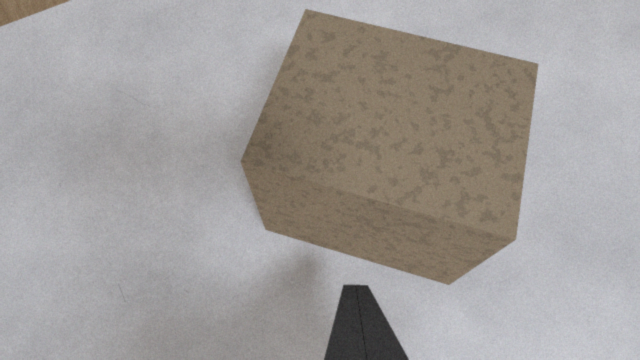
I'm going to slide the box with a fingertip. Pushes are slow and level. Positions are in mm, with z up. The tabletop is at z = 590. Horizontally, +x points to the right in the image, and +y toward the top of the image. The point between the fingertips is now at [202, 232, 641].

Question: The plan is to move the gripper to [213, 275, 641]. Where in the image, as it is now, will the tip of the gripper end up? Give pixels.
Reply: [383, 165]

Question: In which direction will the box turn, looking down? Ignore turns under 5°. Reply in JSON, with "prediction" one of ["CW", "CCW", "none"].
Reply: {"prediction": "none"}
